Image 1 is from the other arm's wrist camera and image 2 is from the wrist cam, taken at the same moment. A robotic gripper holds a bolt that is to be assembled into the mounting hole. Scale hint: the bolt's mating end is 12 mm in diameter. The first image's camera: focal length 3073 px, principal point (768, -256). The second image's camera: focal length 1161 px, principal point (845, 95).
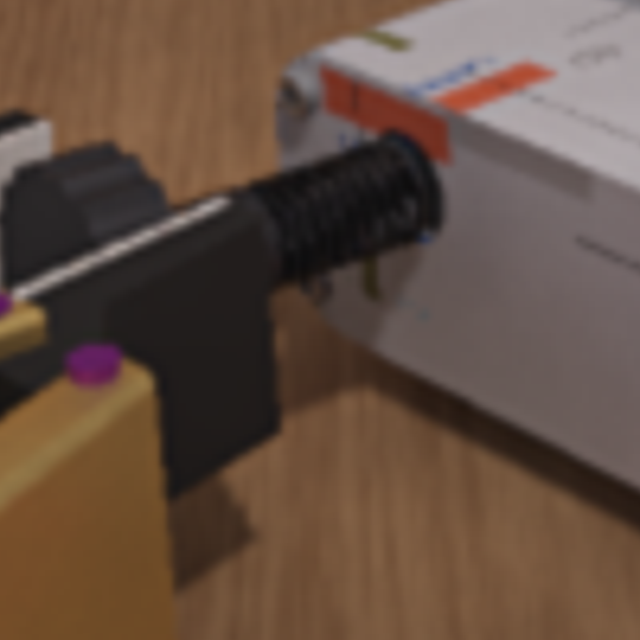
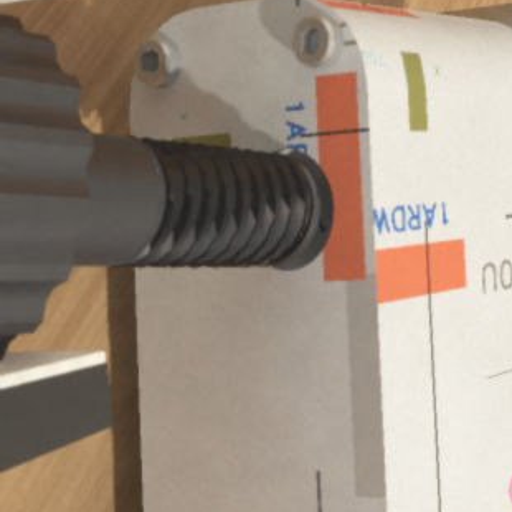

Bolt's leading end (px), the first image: (400, 189)
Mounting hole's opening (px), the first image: (406, 186)
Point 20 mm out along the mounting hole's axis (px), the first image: (253, 250)
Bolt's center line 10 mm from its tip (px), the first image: (320, 217)
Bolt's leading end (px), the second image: (279, 210)
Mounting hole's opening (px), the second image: (286, 209)
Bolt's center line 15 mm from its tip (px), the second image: (148, 202)
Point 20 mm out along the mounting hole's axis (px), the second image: (104, 224)
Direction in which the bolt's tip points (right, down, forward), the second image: [0.35, 0.14, 0.93]
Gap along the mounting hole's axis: 0.7 mm
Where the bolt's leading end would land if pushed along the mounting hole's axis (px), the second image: (285, 209)
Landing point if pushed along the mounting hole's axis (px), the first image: (406, 187)

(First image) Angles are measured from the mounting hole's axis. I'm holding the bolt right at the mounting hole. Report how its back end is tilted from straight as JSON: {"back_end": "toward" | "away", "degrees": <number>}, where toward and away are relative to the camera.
{"back_end": "away", "degrees": 5.0}

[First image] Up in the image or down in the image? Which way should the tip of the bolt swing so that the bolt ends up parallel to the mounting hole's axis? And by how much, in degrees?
3.6 degrees up

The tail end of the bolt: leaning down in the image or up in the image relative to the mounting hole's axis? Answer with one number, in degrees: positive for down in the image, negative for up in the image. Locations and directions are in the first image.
-3.6
